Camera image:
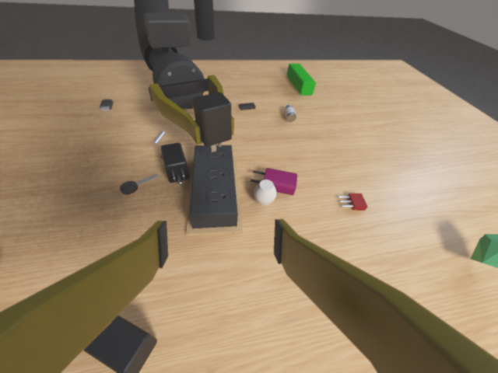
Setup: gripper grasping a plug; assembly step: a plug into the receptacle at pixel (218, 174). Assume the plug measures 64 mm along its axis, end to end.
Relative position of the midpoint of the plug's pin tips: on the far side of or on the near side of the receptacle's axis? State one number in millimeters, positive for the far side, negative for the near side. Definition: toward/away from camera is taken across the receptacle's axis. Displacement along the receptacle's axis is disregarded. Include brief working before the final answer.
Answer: Leading end at (215, 147), receptacle at (218, 174)
Gap along the axis ≈ 34.0 mm
Pushed straight in, it lands at (216, 166)
Its miss has a component of 7.8 px to the far side
Scale that way ≈ 0.51 px/mm
Offset = 7.8 / 0.51 = 15.3 mm
Answer: 15.3
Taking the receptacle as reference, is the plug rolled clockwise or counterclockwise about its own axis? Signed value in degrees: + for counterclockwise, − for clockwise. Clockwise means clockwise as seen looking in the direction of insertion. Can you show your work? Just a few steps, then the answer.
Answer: Across its leading end, its midline runs from (209, 149) to (221, 145)
Matched to the receptacle, that would run from (209, 147) to (222, 147)
So it's rolled about 23° counterclockwise
Answer: 23
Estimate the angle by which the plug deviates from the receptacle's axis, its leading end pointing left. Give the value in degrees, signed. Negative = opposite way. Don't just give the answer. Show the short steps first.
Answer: Leading end at (215, 147)
50 mm back along its center line: (212, 112)
If it were straight, that would be at (214, 112)
The difference has a component of 1.5 px left
At about 0.9 px/mm, that's 1.5 / 0.9 = 1.7 mm
Its top leans asin(1.7 / 50) = 2° that way, so its leading end points right
Answer: -2
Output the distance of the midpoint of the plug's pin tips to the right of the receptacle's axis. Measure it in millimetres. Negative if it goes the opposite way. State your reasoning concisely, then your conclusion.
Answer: Leading end at (215, 147), receptacle at (218, 174)
Gap along the axis ≈ 34.0 mm
Pushed straight in, it lands at (216, 166)
Its miss has a component of 1.1 px left
Scale that way ≈ 0.74 px/mm
Offset = 1.1 / 0.74 = 1.5 mm
Answer: -1.5
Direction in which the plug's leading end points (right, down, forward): [-0.04, 0.66, 0.75]
